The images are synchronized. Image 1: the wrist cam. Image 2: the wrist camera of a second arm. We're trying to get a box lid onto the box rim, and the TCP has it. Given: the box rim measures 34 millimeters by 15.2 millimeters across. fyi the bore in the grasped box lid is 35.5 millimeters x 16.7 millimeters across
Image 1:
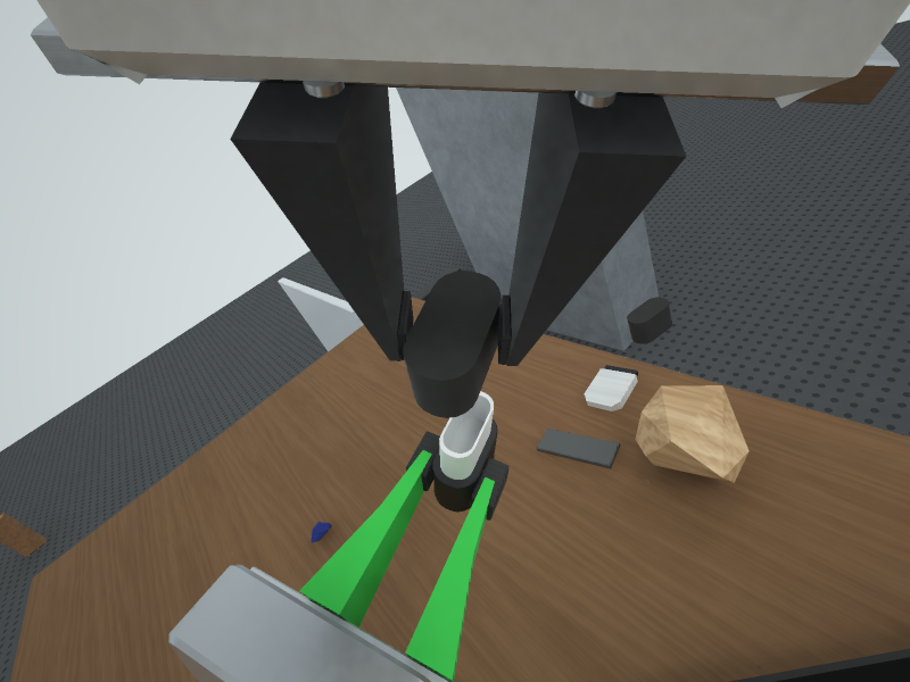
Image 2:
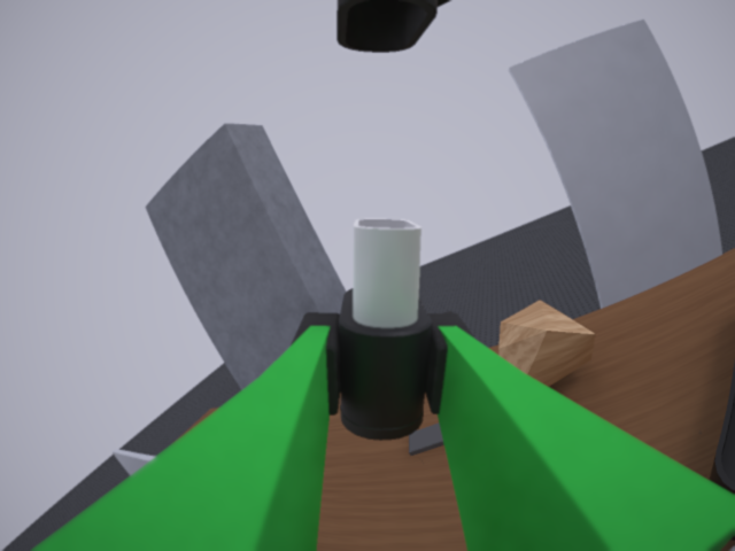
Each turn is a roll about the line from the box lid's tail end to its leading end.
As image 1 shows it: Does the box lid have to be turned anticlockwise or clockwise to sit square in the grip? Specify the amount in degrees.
18.2° anticlockwise
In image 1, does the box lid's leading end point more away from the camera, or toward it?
away
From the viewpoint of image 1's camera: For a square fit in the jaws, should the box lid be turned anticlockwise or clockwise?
anticlockwise
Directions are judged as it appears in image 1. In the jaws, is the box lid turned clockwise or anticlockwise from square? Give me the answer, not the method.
clockwise
